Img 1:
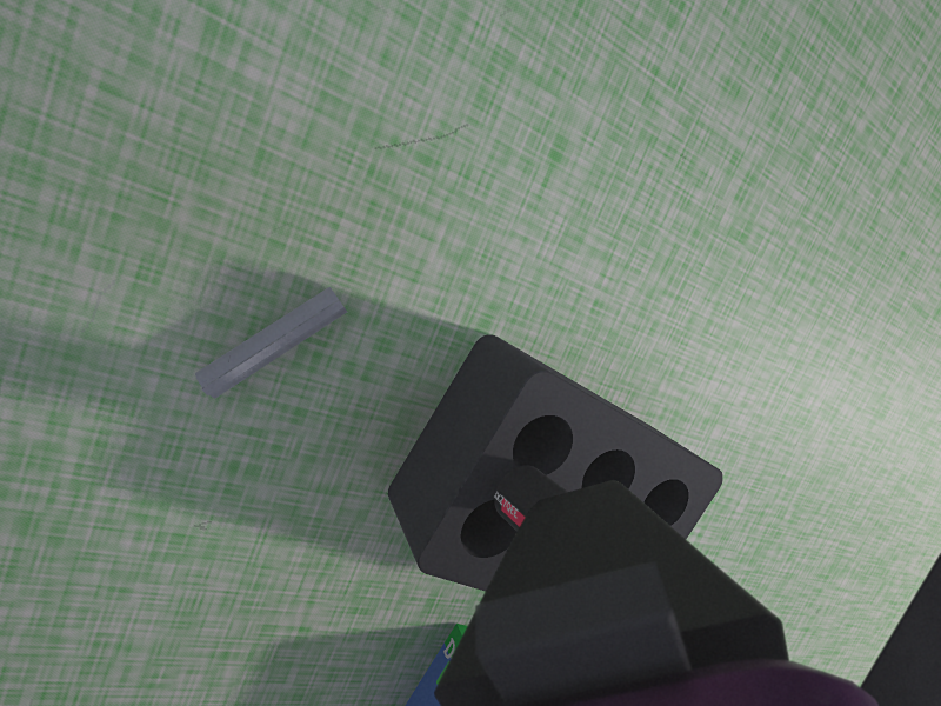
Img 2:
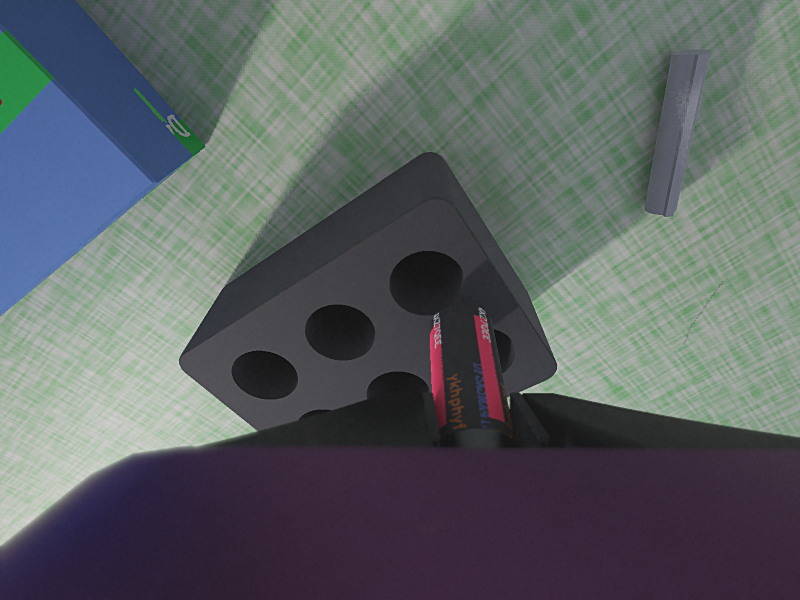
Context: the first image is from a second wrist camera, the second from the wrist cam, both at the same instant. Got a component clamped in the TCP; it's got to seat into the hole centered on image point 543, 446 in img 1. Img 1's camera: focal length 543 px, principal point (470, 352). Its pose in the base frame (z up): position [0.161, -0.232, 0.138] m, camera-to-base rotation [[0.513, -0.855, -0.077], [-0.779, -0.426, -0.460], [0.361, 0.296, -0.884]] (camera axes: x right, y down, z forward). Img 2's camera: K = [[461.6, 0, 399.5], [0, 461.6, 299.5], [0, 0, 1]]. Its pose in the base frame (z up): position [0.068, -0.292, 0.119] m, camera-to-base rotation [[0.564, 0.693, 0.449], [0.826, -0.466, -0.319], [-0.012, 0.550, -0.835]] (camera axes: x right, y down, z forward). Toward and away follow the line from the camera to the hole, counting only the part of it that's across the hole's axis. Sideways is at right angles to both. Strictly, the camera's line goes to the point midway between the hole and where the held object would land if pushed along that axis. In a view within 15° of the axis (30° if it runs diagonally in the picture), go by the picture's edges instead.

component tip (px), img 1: (518, 491)
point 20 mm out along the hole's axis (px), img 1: (587, 488)
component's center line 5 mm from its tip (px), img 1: (530, 501)
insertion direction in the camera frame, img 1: [-0.36, -0.30, 0.88]
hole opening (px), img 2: (480, 355)
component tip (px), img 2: (460, 326)
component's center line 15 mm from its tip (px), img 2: (466, 377)
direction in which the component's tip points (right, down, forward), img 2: [0.02, -0.65, 0.76]
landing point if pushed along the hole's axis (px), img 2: (459, 319)
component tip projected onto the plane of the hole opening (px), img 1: (514, 486)

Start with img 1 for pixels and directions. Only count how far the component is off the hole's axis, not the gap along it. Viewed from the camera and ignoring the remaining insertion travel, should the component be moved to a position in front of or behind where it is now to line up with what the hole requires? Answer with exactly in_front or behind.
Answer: in_front

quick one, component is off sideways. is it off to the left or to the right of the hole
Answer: to the left

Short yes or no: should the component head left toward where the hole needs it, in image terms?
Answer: No

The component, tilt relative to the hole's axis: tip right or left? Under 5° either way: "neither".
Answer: left

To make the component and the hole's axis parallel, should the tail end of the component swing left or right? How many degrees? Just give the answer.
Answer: 7° left

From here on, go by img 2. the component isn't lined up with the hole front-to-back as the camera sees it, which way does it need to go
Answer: back, away from the camera

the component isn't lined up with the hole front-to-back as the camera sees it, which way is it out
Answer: forward, toward the camera
